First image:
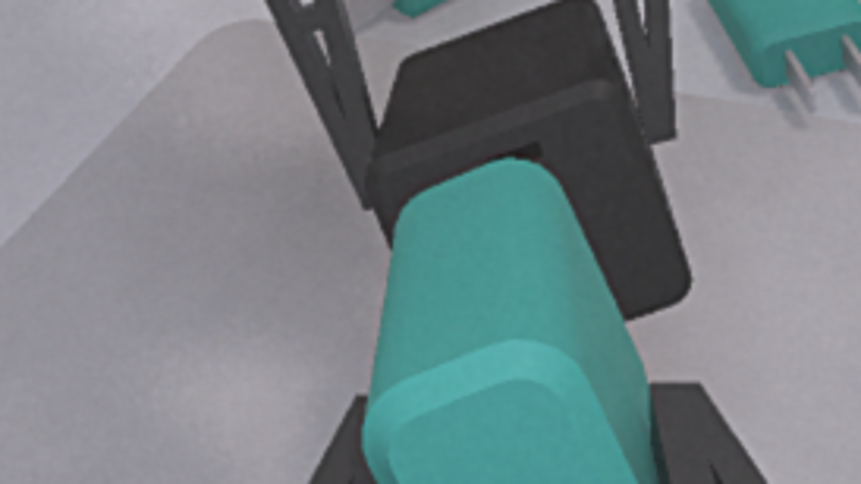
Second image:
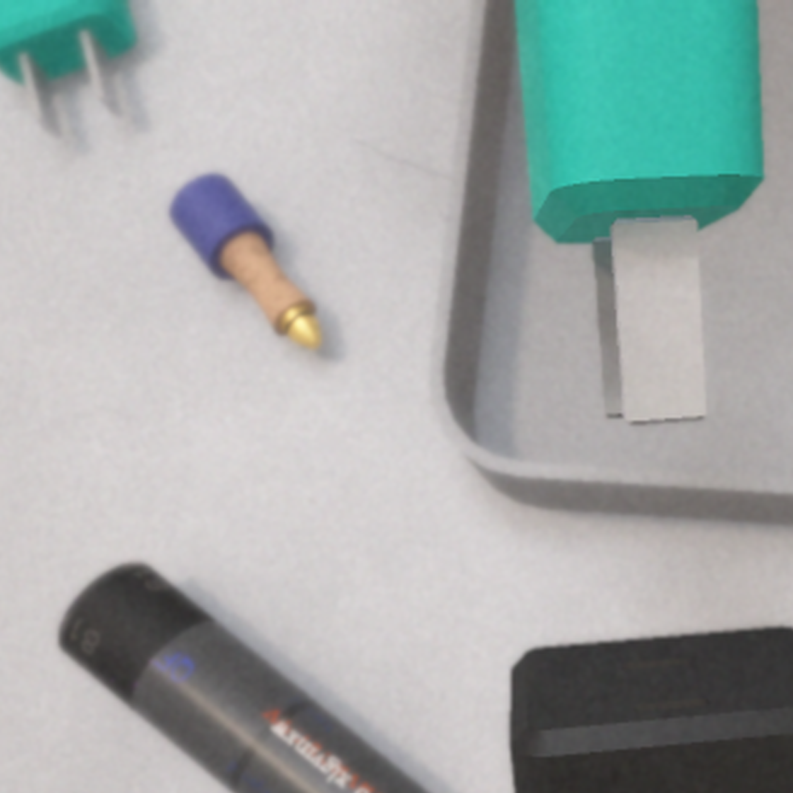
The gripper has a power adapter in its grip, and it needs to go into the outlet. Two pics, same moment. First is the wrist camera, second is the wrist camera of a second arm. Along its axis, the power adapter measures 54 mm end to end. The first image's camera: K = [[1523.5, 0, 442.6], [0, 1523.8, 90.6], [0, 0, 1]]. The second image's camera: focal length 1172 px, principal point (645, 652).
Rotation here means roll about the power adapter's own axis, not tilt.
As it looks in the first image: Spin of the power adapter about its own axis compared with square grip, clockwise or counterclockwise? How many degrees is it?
counterclockwise, 21.3 deg
